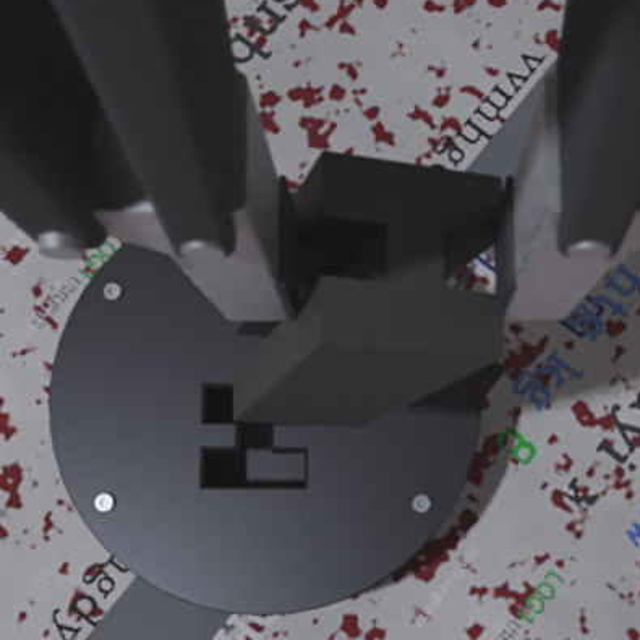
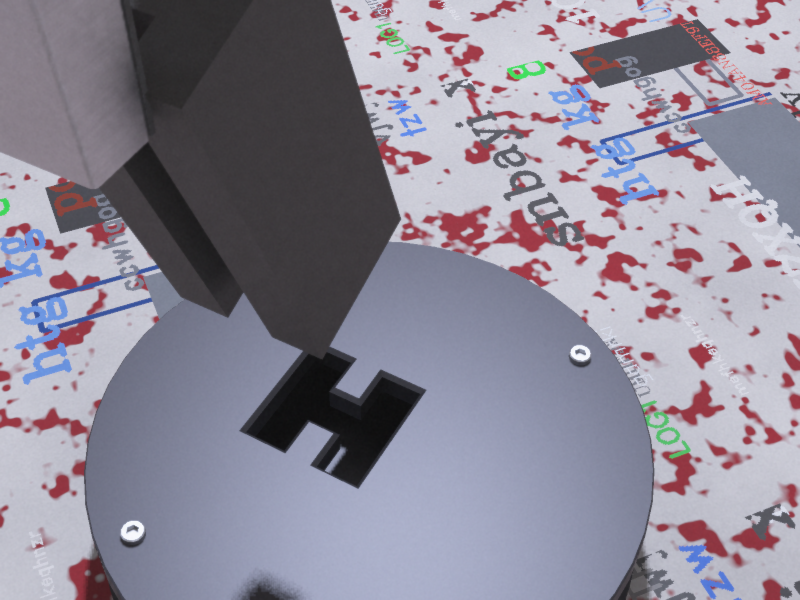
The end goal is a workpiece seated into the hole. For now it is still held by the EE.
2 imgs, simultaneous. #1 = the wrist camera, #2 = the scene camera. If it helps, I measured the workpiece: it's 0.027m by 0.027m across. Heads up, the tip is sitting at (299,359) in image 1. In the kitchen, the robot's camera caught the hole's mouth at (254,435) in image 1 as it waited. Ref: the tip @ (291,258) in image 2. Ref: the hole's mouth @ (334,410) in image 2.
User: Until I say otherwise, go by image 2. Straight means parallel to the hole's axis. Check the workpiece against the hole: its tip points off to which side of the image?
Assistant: Right
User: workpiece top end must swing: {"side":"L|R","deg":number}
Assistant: {"side":"R","deg":11}
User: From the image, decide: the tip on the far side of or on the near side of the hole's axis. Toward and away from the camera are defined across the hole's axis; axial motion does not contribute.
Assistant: near side
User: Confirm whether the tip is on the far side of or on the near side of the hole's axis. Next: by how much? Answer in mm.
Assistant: 18.8 mm to the near side
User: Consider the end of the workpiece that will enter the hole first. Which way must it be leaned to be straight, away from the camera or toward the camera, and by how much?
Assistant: Toward the camera, 16°
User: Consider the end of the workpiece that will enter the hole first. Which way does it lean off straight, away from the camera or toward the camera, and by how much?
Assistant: Away from the camera, 16°
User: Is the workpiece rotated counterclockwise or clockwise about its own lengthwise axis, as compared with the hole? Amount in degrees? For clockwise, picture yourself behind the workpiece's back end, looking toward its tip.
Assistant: 0 deg
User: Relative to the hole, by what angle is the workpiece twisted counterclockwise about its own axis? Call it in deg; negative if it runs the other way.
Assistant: 0
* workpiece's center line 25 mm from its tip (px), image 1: (331,331)
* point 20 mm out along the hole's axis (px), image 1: (242,423)
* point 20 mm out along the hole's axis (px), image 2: (331,350)
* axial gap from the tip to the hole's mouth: 67.0 mm
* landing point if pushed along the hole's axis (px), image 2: (309,486)
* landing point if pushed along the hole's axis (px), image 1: (324,415)
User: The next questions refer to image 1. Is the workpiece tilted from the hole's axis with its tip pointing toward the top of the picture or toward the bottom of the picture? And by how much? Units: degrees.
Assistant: 0 deg
